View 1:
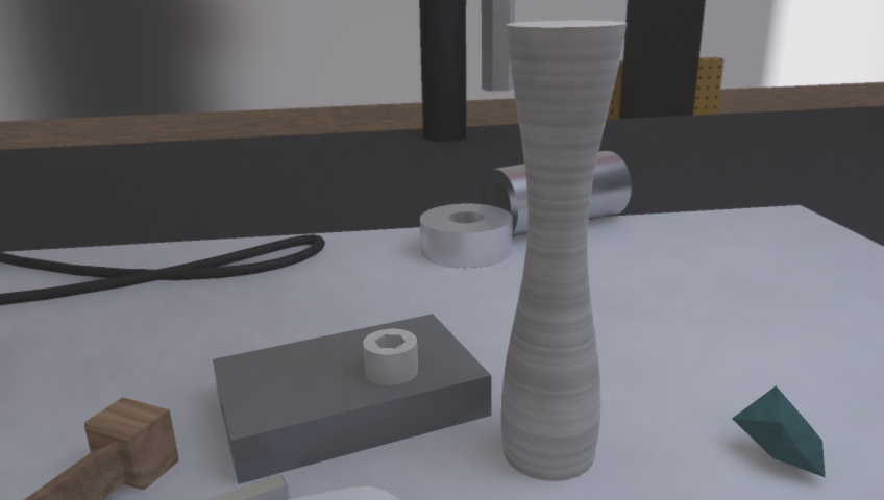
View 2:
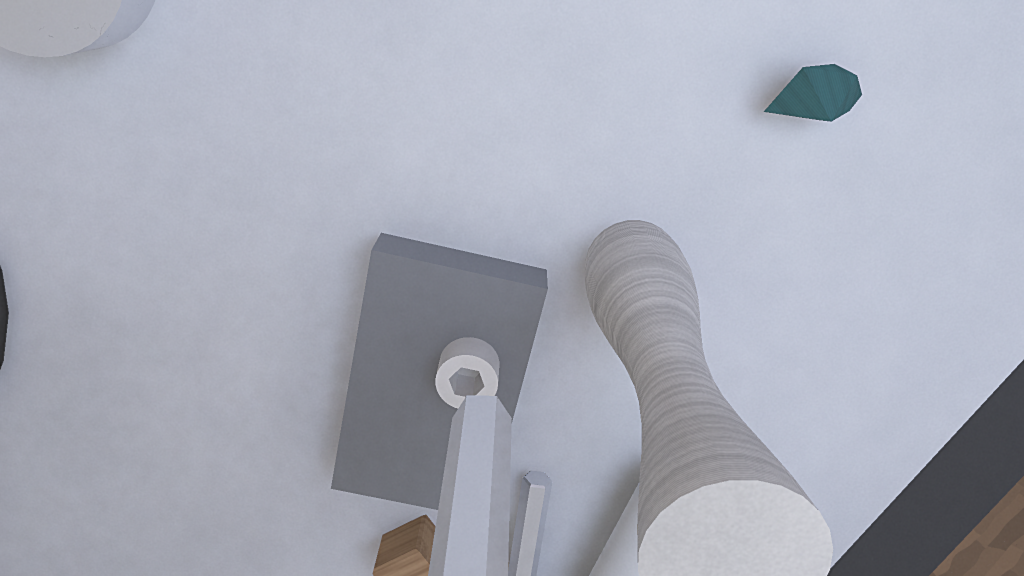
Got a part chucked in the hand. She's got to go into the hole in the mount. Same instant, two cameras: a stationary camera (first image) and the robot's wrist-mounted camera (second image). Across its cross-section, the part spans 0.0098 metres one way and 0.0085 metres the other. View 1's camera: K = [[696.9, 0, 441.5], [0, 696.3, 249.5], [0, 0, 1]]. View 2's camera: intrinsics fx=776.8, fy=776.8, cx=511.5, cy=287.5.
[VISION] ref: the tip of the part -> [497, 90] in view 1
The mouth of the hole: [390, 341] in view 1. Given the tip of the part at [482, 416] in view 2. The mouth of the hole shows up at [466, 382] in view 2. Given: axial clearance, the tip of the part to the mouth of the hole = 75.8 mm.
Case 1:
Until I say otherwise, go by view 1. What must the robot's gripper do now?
Twist the part 13 degrees clockwise, as seen from its back end. Move the part 3.5 cm to the left and 1.4 cm toward the viewer. Then push it straight in.
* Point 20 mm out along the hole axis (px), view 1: [386, 283]
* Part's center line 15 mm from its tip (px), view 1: [498, 37]
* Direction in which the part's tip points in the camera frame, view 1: [0.03, 0.93, 0.37]
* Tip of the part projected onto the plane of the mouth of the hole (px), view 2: [498, 257]
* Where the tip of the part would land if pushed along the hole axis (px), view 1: [496, 319]
